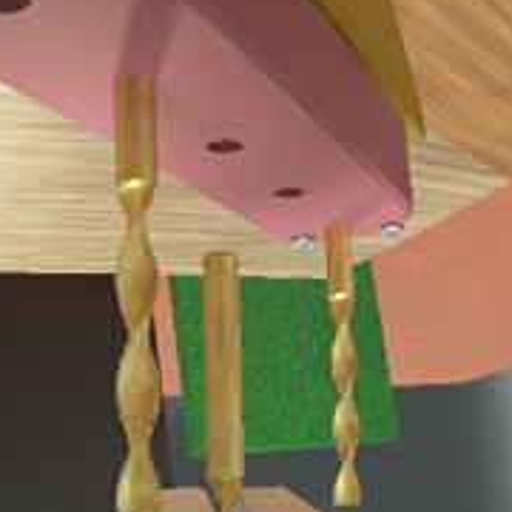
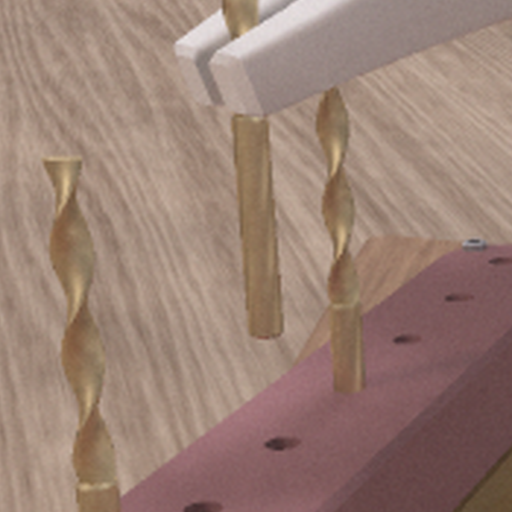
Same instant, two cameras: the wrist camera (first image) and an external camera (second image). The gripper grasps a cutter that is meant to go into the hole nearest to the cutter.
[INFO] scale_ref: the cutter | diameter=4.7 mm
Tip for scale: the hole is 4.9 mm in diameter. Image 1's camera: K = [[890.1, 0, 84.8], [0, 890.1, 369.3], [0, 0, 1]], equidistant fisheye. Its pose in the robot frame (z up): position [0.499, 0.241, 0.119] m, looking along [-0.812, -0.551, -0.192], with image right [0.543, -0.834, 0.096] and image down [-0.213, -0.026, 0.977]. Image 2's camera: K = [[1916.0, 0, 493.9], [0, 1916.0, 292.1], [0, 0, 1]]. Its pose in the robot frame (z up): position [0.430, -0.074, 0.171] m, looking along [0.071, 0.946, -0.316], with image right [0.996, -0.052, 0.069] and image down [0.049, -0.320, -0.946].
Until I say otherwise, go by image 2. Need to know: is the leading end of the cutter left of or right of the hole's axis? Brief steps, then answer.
Leading end at [266, 334], hole at [282, 443]
Gap along the axis ≈ 15.0 mm
Pushed straight in, it lands at [275, 442]
Its miss has a component of 7.3 px left
Scale that way ≈ 7.57 px/mm
Offset = 7.3 / 7.57 = 1.0 mm
Answer: left
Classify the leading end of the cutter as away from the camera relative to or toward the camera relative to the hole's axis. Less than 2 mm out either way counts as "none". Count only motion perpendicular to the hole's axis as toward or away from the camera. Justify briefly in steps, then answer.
Image 2: leading end at [266, 334], hole at [282, 443]
Image 1: leading end at [220, 254], hole at [224, 146]
Let g be the gap along the axis, d the offset away from image 2's camera, and s the offset to the right in image 2
s ≈ -1.0 mm
In image 2 it looks 14.4 mm out along the axis: 0.94 g + 0.35 d = 14.4
In image 1 it looks -1.2 mm across the axis (right is positive): -0.79 d + 0.62 s = -1.2
Solving: g = 15.0 mm, d = 0.7 mm
Answer: none
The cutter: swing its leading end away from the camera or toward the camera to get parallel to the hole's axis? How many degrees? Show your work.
If it were straight, the cutter would be seen about 73° from end-on
It's seen about 73° from end-on
Its rear end leans 73 - 73 = 0°
Answer: 0°
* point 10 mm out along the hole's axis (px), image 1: [227, 217]
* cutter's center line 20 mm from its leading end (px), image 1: [223, 407]
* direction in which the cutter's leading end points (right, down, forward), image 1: [0.00, -0.99, 0.13]
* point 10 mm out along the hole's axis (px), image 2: [277, 372]
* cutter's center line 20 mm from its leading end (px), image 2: [254, 185]
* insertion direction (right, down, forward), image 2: [0.04, 0.96, 0.28]
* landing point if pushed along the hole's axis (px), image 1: [215, 147]
